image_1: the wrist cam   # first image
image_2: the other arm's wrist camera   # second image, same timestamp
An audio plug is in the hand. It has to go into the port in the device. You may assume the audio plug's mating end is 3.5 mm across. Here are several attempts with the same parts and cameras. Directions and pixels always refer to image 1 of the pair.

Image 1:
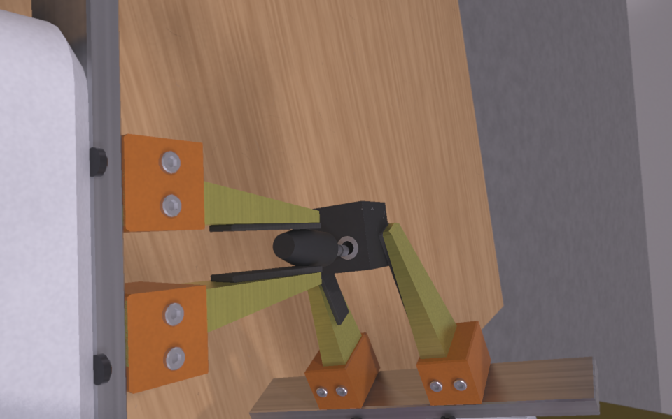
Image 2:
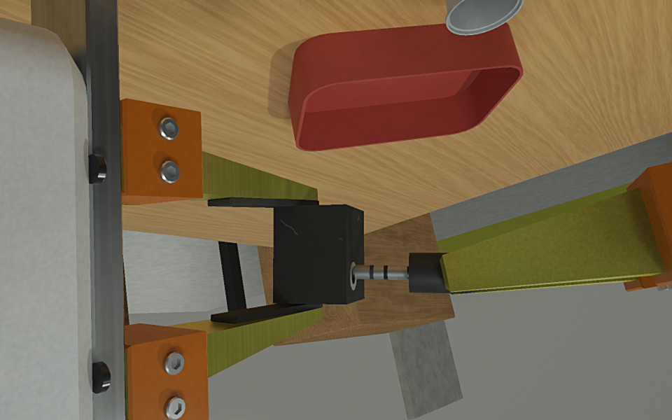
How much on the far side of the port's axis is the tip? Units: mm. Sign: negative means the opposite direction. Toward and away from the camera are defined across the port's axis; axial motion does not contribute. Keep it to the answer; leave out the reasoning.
1.0
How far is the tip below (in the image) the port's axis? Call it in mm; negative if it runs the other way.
0.8

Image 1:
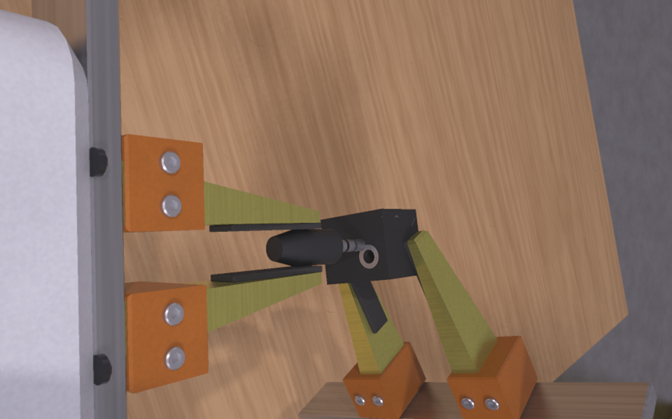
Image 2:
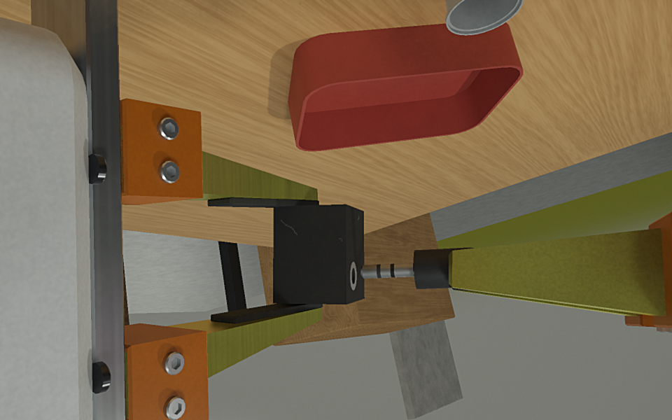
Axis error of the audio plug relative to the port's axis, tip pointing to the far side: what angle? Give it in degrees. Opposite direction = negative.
-2.5
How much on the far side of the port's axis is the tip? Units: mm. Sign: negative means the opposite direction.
1.1
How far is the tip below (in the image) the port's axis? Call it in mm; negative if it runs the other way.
-3.6
